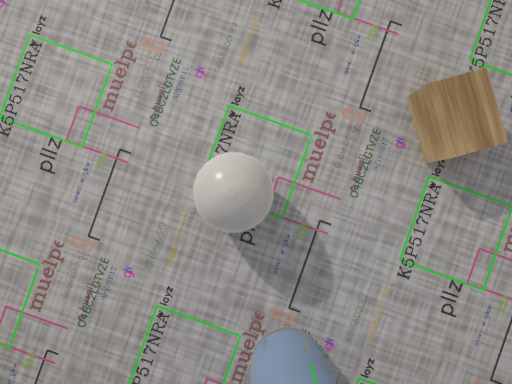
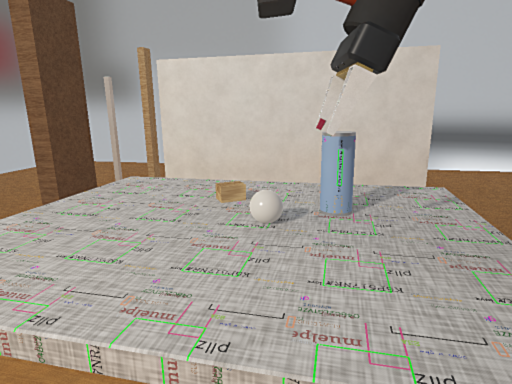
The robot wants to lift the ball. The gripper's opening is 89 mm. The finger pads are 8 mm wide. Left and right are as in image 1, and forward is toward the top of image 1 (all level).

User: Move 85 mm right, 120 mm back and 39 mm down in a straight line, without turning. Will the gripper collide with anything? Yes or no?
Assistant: Yes
